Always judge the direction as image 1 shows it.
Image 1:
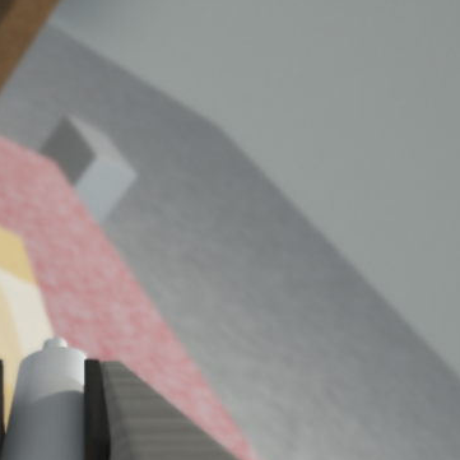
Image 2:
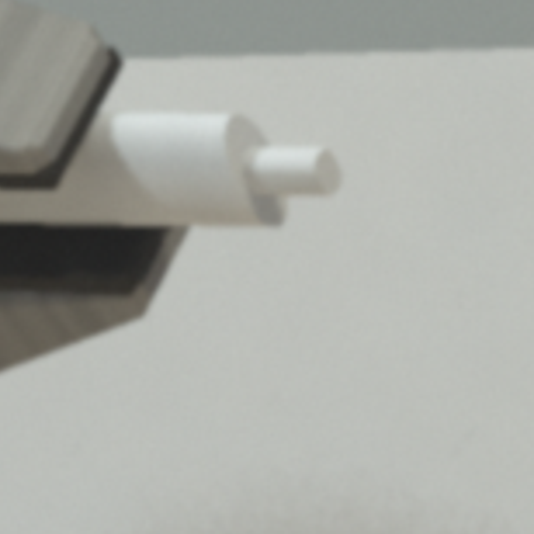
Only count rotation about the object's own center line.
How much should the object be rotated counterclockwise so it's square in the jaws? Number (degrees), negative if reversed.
-11.4
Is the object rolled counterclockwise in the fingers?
Yes
